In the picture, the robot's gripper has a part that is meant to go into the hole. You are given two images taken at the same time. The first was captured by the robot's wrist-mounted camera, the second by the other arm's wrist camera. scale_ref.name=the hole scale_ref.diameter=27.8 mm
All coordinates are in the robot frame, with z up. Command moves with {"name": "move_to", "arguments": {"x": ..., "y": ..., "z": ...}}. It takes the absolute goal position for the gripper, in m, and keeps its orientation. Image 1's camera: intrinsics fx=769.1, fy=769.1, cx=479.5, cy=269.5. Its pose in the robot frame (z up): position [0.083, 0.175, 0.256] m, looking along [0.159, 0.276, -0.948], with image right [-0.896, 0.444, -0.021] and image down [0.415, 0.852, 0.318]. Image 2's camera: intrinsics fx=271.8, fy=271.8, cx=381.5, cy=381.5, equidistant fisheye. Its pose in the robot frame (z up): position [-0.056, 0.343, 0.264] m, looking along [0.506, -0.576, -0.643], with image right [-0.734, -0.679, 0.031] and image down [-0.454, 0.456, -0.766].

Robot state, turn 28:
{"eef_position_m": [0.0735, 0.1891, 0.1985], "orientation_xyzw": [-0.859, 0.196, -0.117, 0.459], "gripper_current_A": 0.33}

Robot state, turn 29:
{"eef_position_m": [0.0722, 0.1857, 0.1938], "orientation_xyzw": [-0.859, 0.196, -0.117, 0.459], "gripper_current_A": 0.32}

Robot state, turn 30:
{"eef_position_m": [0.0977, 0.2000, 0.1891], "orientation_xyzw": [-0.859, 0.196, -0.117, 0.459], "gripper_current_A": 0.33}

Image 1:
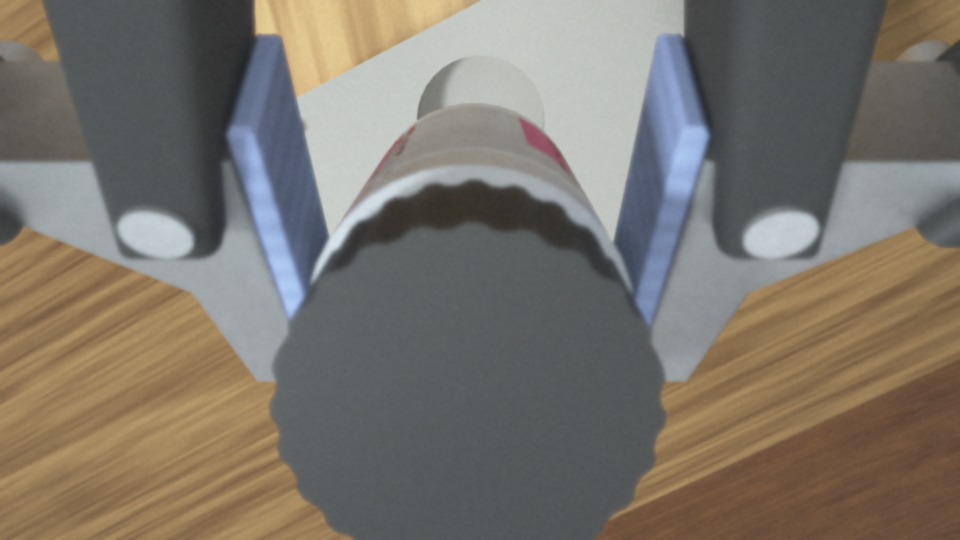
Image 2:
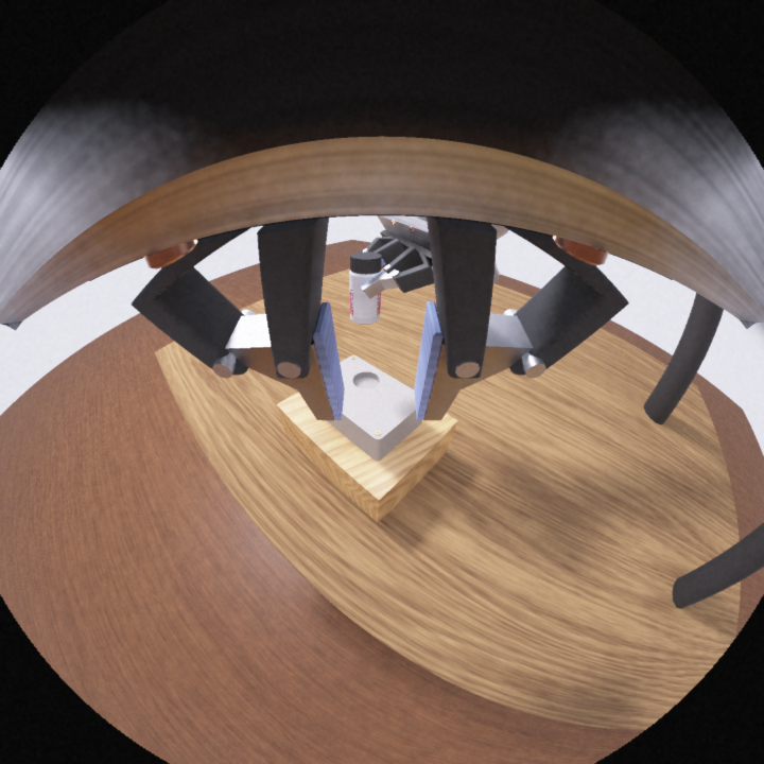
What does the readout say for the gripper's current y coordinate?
0.2000
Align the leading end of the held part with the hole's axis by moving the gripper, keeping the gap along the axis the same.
{"name": "move_to", "arguments": {"x": 0.0978, "y": 0.1989, "z": 0.1891}}
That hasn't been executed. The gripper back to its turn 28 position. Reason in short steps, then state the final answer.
Now at [0.0977, 0.2000, 0.1891]
Move by [-0.0242, -0.0109, 0.0094]
x: 0.0977 - 0.0242 = 0.0735
y: 0.2000 - 0.0109 = 0.1891
z: 0.1891 + 0.0094 = 0.1985
Final answer: {"name": "move_to", "arguments": {"x": 0.0735, "y": 0.1891, "z": 0.1985}}
